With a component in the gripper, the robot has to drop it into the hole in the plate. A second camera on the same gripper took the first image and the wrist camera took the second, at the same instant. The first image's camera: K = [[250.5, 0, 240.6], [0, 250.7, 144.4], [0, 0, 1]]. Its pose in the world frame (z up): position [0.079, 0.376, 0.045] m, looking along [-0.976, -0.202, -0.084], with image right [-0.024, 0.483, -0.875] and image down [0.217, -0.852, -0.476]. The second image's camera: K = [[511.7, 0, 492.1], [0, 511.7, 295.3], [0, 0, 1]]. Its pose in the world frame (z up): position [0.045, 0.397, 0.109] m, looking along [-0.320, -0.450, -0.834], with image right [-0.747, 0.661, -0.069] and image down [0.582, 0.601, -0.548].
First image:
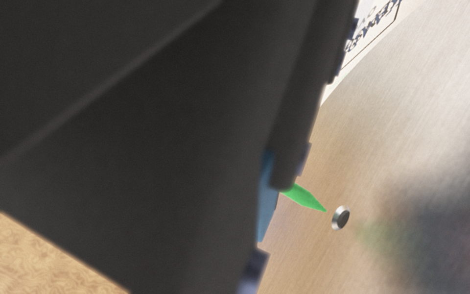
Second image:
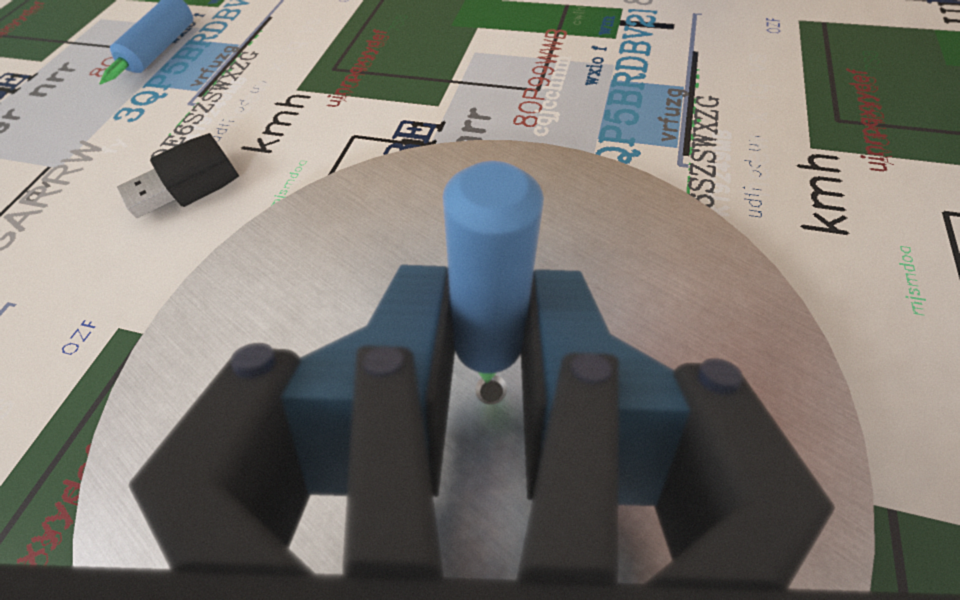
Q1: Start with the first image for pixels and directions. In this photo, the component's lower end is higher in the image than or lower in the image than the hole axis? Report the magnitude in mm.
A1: 0 mm

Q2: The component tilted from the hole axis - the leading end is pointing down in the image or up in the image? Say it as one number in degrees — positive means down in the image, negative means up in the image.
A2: 3

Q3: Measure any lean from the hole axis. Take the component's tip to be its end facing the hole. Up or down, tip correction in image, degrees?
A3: Up 3°

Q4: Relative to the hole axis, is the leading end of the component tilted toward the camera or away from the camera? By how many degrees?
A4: Toward, 5°

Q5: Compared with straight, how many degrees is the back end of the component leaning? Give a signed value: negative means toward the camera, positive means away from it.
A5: +5°
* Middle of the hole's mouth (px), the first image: [340, 217]
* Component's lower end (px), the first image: [325, 211]
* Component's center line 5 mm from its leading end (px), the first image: [308, 200]
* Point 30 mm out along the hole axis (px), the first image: [232, 159]
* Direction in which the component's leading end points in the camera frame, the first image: [0.85, 0.52, 0.00]
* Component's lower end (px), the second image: [486, 382]
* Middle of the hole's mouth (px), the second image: [491, 389]
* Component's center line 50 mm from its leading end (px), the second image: [493, 200]
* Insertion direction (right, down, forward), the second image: [0.07, 0.55, 0.83]
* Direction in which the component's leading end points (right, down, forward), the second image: [-0.02, 0.58, 0.82]
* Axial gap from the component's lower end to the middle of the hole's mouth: 4 mm
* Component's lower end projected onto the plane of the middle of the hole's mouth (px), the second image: [488, 390]
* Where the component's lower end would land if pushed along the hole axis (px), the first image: [340, 219]
